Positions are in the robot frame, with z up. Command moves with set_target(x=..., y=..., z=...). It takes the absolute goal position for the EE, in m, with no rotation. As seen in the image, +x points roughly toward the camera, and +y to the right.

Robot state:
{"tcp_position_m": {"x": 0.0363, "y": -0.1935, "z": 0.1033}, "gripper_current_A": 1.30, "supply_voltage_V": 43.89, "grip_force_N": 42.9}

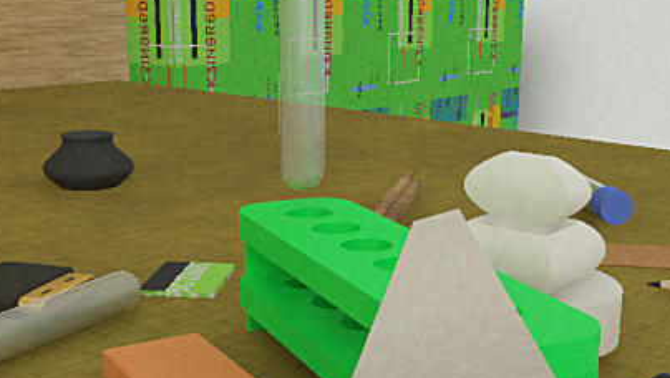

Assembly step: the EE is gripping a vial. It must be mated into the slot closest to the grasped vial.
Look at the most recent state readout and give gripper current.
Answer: 1.30 A

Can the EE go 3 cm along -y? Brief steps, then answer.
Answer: Now at {"x": 0.0363, "y": -0.1935, "z": 0.1033}
Move by {"x": 0.0000, "y": -0.0300, "z": 0.0000}
x: 0.0363 + 0.0000 = 0.0363
y: -0.1935 - 0.0300 = -0.2235
z: 0.1033 + 0.0000 = 0.1033
Answer: set_target(x=0.0363, y=-0.2235, z=0.1033)
